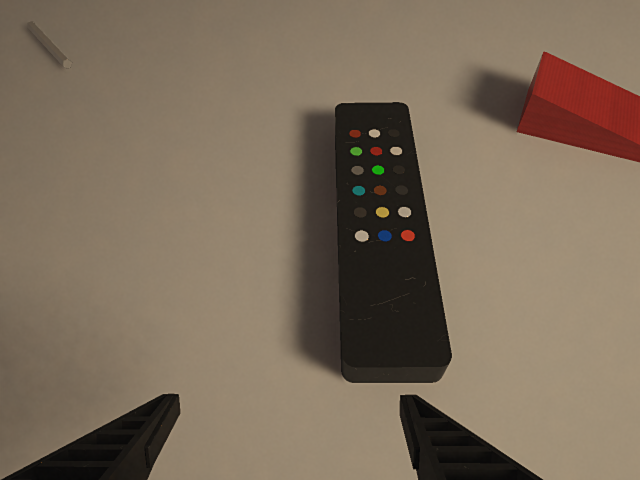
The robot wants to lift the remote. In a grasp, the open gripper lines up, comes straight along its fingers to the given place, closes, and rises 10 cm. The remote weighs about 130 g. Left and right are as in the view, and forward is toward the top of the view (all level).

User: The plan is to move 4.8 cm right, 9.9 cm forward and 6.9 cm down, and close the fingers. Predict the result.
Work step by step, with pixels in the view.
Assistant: Open fingertips: (347, 244) and (459, 244)
Their height above the table: 2.7 cm
Way in: clear.
Between the pads: nothing. They close 0.7 cm to the side of it.
Answer: The fingers miss it, and close on air.

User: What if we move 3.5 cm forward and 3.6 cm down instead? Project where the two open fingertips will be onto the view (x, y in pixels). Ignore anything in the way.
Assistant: (223, 335) and (377, 335)

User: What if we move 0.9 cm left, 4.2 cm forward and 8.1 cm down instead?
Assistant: (224, 365) and (348, 365)

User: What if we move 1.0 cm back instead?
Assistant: (170, 447) and (402, 448)
